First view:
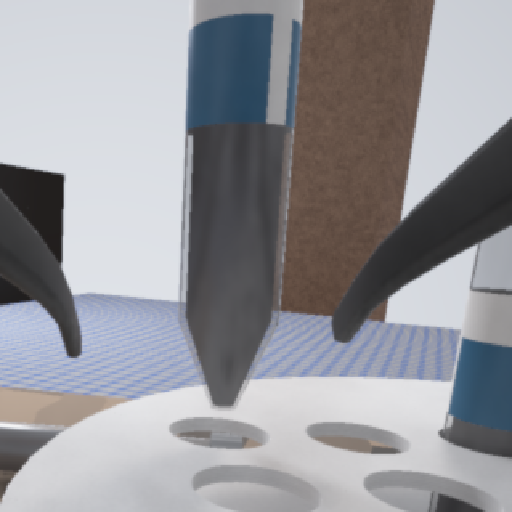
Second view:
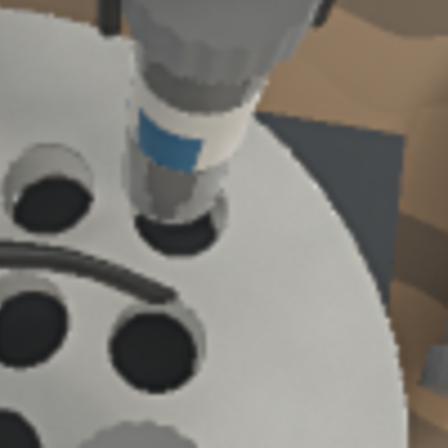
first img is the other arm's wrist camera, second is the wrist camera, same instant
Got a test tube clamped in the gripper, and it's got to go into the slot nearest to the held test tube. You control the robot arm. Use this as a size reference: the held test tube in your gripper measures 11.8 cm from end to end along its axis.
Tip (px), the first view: (222, 407)
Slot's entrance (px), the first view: (218, 432)
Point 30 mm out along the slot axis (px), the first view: (230, 303)
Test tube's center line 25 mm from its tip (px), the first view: (229, 296)
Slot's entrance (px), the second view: (180, 211)
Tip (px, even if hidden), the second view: (165, 199)
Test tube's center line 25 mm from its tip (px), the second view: (173, 168)
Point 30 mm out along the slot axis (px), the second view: (188, 179)
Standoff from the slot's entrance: 7.0 mm
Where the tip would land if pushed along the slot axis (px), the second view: (164, 206)
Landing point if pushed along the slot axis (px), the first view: (220, 437)

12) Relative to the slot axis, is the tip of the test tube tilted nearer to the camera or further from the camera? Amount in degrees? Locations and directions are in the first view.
0°

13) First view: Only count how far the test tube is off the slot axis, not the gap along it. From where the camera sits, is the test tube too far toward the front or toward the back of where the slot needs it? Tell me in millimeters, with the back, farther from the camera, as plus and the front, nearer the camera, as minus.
-3.9 mm

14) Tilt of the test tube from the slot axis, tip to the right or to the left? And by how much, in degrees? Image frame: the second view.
1° left

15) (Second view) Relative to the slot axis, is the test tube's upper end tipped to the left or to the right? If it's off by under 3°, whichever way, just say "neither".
neither
